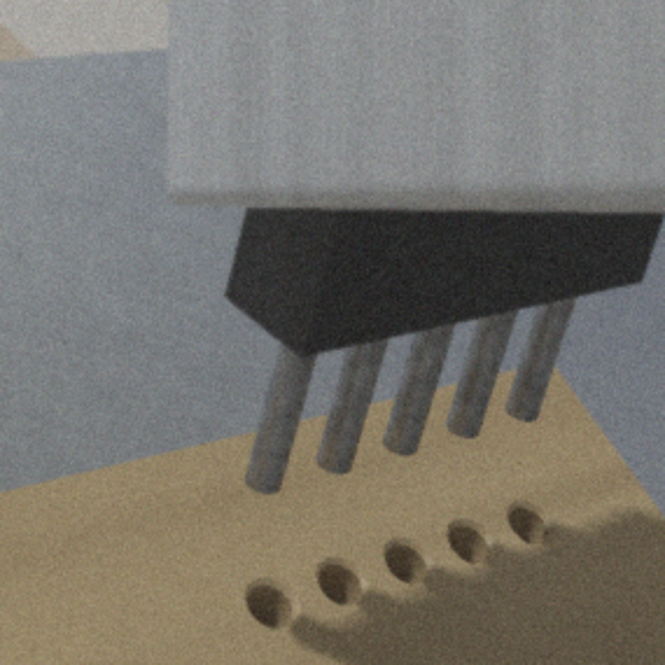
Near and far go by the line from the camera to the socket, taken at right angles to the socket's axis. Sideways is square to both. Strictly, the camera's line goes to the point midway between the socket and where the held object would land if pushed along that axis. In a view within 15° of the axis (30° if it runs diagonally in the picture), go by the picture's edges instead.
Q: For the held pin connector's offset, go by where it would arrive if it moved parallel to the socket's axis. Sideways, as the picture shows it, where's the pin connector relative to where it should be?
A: Too far left
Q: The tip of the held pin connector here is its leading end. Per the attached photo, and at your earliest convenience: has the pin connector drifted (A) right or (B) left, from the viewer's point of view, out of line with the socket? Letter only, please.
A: B
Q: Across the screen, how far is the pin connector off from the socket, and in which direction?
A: 4.3 mm to the left
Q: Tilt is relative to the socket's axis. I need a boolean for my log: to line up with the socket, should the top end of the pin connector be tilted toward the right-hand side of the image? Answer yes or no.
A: yes
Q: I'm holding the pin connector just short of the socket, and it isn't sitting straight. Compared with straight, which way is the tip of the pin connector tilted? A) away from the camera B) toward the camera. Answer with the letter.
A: B
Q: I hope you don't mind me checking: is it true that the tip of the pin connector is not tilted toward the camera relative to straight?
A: No
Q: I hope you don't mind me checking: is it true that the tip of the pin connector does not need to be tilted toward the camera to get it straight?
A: Yes
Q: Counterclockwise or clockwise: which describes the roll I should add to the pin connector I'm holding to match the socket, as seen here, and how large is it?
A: Clockwise, 2°.
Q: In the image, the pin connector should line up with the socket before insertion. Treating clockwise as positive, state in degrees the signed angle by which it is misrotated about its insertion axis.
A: -2°
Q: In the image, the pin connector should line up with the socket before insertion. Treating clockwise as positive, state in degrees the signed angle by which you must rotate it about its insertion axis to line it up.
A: +2°
